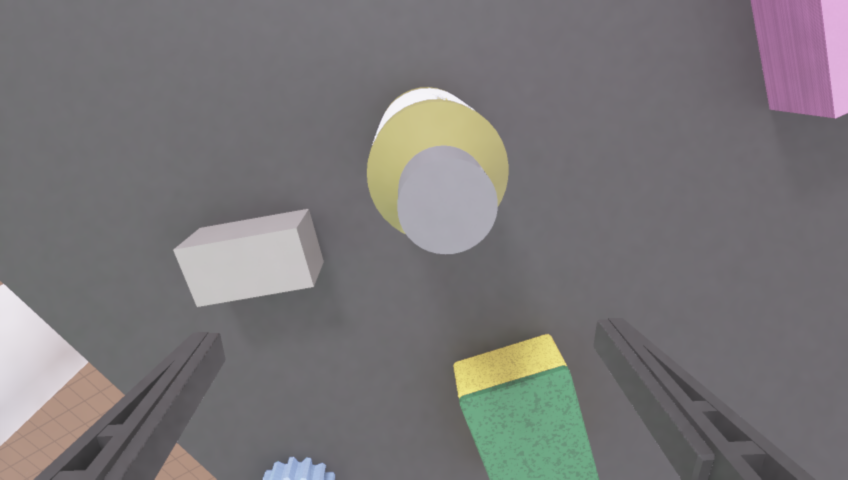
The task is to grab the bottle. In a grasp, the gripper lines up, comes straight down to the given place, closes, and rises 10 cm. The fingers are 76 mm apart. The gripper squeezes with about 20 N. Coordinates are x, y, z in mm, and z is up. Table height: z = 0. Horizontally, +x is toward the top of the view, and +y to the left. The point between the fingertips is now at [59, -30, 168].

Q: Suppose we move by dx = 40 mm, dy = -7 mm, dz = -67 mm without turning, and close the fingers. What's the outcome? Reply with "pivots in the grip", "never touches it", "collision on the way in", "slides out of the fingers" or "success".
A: never touches it

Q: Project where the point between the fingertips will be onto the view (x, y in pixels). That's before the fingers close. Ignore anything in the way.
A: [429, 107]

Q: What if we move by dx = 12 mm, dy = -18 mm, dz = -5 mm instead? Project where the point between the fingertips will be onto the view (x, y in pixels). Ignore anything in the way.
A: [497, 274]

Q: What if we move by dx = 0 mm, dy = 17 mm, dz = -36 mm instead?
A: [349, 265]

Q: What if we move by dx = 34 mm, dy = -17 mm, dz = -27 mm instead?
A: [481, 148]

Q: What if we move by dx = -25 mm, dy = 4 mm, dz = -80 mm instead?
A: [398, 275]

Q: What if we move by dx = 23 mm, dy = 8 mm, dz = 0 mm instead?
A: [365, 233]

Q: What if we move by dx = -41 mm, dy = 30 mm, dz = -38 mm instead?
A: [316, 382]

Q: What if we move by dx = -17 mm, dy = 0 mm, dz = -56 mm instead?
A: [409, 286]
